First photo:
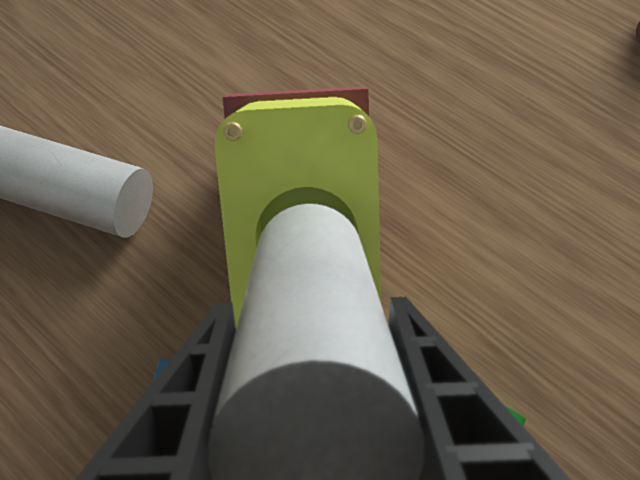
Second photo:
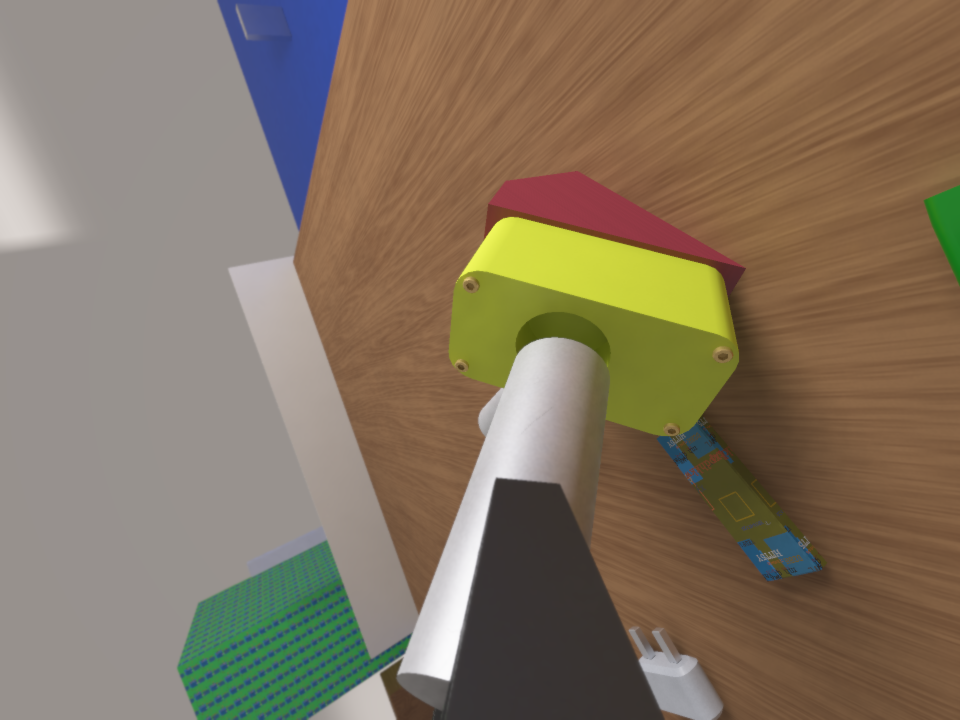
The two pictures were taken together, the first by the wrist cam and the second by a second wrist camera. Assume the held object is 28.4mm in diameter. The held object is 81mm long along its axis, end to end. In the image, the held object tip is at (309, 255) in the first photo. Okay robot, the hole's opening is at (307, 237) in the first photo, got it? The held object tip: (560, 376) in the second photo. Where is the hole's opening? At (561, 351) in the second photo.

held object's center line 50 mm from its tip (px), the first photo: (312, 342)
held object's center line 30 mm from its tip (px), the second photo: (540, 457)
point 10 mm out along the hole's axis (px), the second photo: (556, 372)
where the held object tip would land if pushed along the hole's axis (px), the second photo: (566, 351)

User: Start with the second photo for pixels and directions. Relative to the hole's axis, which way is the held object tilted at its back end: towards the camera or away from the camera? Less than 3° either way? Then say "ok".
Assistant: ok
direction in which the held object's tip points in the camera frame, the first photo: [-0.03, -0.30, 0.95]

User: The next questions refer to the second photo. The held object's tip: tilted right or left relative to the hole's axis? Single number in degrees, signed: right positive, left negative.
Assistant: 0

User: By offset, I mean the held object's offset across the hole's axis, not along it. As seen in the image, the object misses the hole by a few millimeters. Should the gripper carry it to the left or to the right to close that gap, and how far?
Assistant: To the left, 1.4 mm
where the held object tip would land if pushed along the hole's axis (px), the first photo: (309, 242)
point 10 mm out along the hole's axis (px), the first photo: (307, 248)
